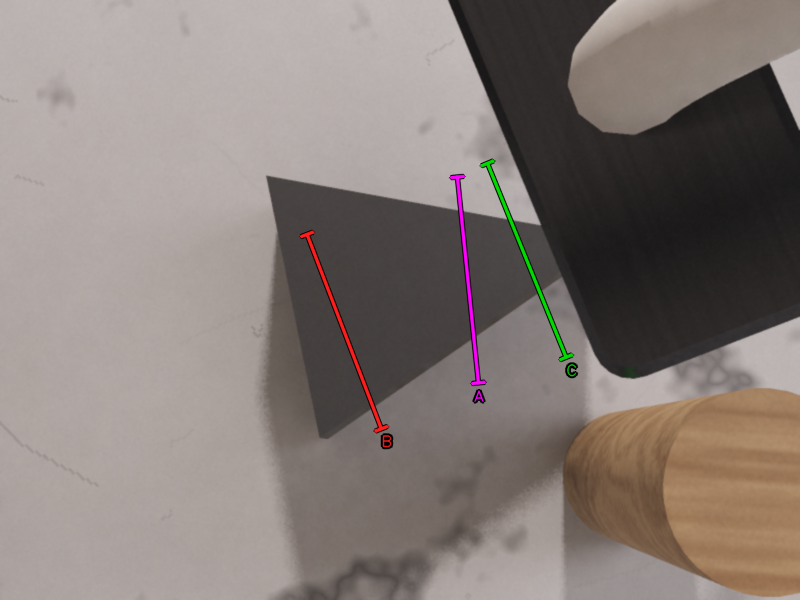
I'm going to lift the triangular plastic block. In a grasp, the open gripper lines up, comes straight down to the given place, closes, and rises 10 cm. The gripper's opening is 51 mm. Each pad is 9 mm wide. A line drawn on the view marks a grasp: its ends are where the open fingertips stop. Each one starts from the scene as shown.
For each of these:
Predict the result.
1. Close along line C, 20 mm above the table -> A finger hits the cylinder on the way in.
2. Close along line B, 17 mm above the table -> A finger hits the triangular plastic block on the way in.
